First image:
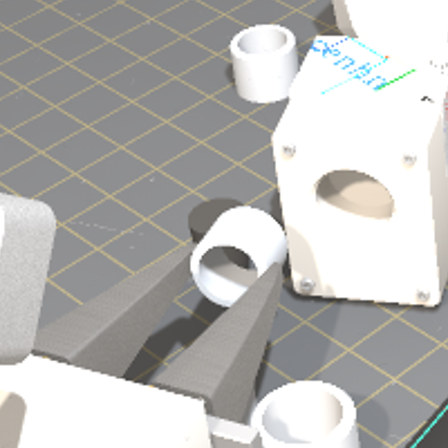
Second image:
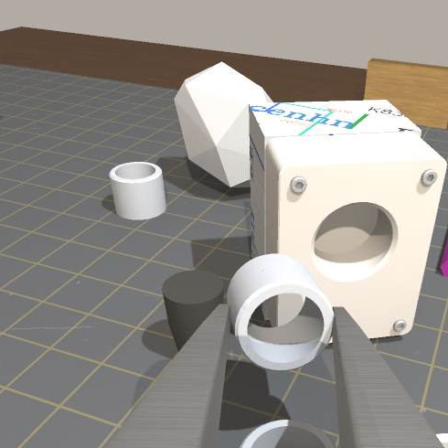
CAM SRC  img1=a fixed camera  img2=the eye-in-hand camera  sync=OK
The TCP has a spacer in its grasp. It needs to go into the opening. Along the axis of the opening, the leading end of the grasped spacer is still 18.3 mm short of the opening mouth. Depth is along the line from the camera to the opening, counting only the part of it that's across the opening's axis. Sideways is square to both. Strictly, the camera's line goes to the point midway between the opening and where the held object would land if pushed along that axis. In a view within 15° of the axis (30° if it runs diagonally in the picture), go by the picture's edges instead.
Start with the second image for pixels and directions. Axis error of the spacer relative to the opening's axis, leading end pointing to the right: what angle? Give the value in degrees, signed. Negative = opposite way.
-4.7
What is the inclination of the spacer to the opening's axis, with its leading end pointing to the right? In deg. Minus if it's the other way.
-4.7
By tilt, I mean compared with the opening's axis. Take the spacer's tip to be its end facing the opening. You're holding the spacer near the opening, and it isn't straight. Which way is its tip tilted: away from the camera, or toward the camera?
away
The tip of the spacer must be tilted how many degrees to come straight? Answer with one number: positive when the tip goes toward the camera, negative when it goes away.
+10.7°
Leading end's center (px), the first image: (249, 243)
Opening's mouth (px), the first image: (353, 204)
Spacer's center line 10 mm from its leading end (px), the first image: (239, 257)
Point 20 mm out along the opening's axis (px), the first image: (336, 244)
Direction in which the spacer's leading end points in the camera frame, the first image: [0.19, -0.35, 0.92]
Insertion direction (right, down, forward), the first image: [0.19, -0.54, 0.82]
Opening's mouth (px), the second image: (354, 243)
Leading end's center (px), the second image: (272, 296)
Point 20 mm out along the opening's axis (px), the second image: (375, 279)
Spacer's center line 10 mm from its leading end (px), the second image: (278, 311)
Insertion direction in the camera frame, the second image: [-0.21, -0.61, 0.76]
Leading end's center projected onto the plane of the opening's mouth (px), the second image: (261, 262)
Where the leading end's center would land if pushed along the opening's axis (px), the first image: (266, 207)
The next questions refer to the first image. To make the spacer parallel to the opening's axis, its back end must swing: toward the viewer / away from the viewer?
Away
